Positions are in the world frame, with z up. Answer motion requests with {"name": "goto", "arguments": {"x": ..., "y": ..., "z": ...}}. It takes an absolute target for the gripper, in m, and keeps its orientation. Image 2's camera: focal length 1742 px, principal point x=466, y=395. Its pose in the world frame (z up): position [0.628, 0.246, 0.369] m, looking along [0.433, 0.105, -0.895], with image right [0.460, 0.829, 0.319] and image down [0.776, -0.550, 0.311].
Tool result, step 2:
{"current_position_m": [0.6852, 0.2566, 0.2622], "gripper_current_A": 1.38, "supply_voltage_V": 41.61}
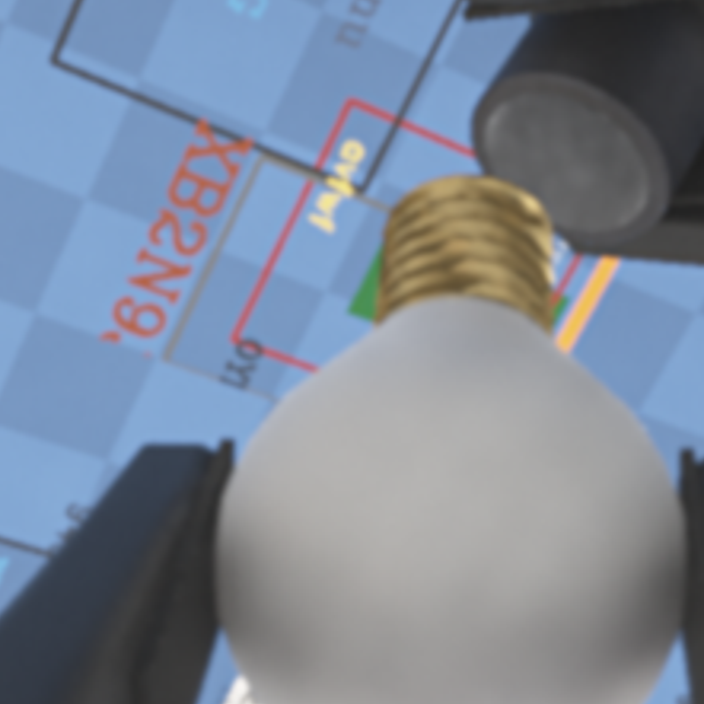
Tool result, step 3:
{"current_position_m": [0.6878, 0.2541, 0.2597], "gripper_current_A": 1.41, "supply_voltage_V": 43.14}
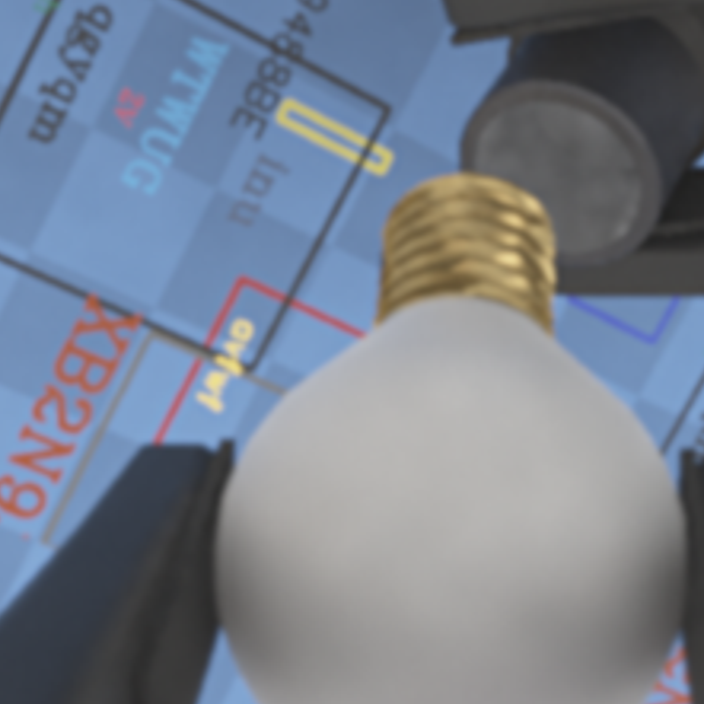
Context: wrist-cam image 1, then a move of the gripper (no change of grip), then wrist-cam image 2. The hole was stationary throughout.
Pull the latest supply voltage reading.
43.14 V
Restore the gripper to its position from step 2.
{"name": "goto", "arguments": {"x": 0.6852, "y": 0.2566, "z": 0.2622}}
